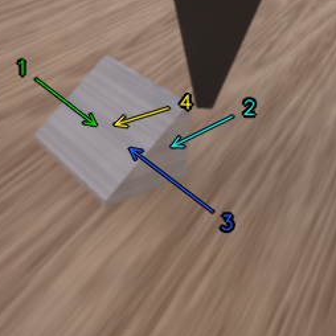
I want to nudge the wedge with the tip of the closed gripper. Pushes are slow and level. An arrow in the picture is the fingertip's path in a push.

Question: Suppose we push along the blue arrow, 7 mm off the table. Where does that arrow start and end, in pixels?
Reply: From (212, 211) to (130, 148)

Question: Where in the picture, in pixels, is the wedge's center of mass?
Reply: (117, 130)

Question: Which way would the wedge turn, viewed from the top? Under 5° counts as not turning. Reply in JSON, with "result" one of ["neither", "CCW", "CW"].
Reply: {"result": "neither"}
